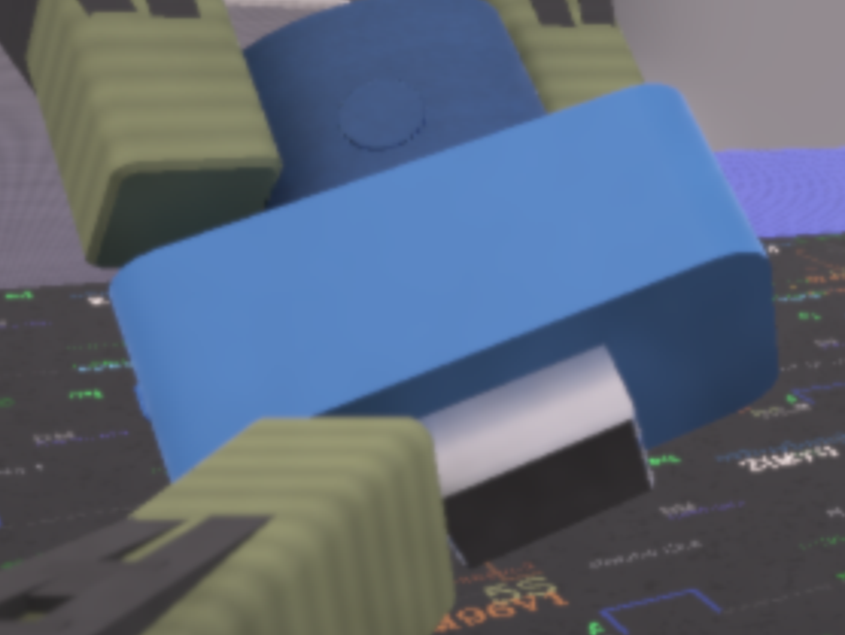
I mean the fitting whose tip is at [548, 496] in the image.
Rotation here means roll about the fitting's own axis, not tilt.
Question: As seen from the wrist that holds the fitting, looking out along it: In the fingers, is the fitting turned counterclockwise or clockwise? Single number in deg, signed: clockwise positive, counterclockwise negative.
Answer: 29

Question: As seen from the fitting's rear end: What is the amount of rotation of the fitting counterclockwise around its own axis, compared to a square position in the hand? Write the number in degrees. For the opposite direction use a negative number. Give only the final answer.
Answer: -29

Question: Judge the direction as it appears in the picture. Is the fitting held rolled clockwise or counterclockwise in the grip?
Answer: Counterclockwise

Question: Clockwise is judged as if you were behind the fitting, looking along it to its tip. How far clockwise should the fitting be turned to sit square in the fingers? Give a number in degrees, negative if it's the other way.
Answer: -29

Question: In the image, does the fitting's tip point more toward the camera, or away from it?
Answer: Toward
